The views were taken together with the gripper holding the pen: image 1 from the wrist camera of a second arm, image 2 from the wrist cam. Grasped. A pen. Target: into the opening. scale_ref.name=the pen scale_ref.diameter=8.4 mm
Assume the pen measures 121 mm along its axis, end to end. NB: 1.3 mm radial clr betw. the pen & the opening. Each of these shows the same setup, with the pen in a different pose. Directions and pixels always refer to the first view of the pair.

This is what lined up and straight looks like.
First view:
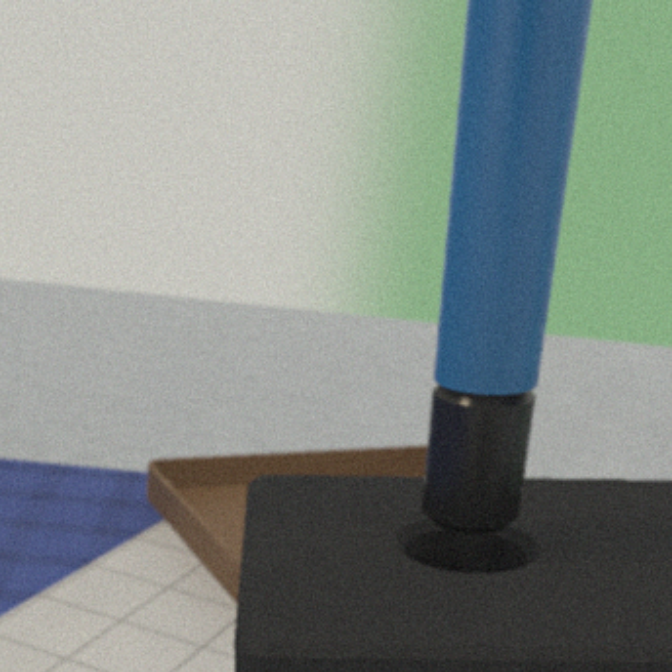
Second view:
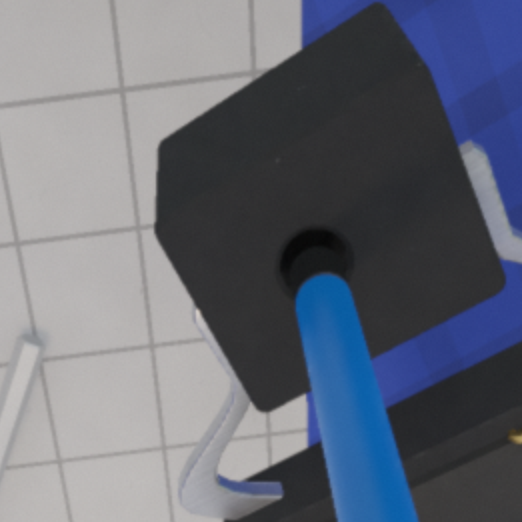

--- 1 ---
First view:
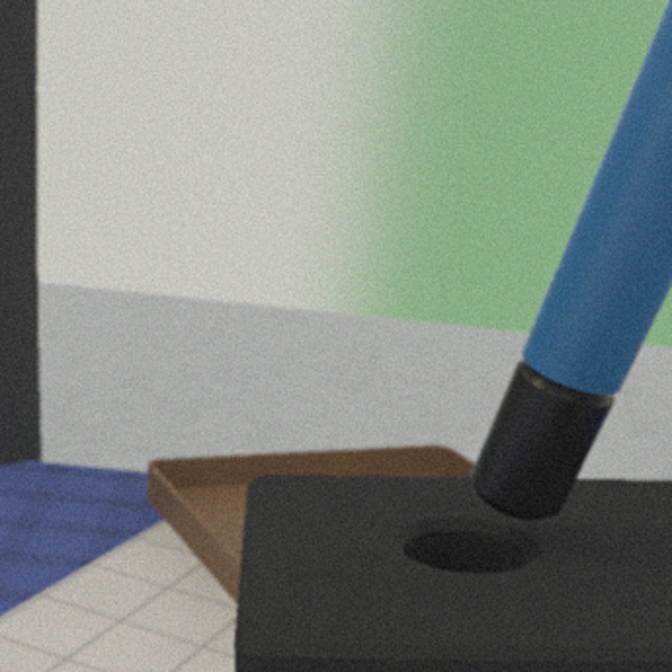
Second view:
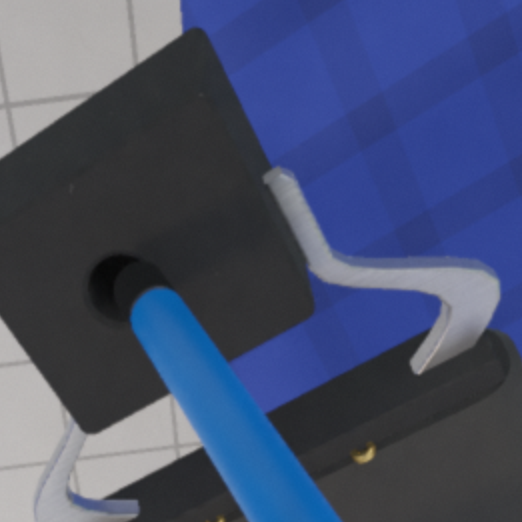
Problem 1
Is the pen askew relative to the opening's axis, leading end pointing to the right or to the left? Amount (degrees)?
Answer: Left, 15°

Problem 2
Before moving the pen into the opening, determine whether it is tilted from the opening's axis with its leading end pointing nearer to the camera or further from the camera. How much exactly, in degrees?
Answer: Further, 5°
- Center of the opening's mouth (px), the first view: (466, 543)
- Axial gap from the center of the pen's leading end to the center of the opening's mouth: 4 mm

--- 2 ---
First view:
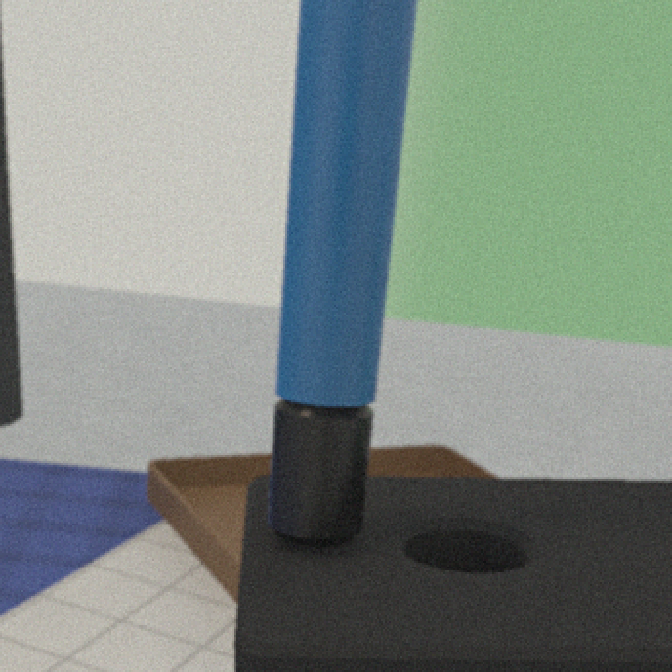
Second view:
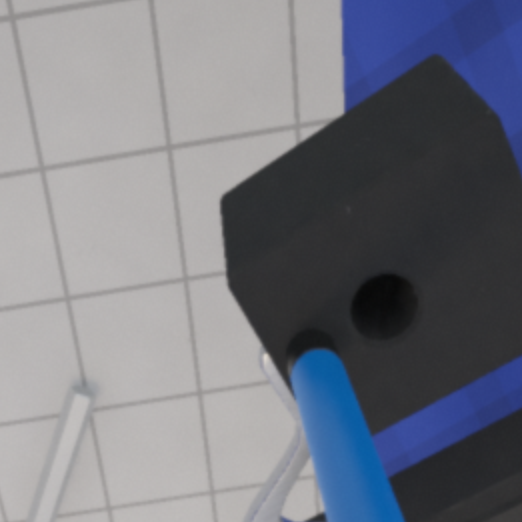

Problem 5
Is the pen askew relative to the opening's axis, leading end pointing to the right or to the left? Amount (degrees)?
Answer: Left, 2°

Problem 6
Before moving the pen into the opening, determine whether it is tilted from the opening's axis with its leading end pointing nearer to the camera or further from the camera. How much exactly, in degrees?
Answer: Nearer, 5°
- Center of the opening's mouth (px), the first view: (466, 543)
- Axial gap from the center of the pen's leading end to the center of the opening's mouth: 0 mm

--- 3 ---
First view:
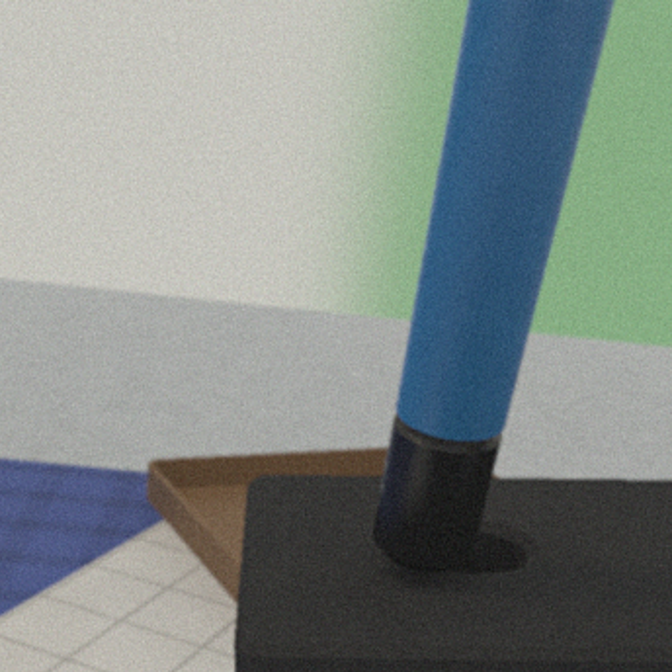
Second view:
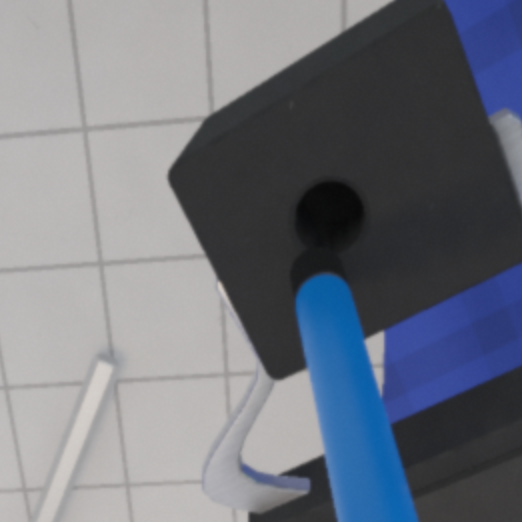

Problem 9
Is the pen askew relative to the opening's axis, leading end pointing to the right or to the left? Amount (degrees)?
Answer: Left, 6°

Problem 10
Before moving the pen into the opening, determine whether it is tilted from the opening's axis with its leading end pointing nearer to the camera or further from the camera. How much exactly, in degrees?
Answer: Further, 8°
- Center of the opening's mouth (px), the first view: (466, 543)
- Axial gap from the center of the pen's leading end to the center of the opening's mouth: 2 mm
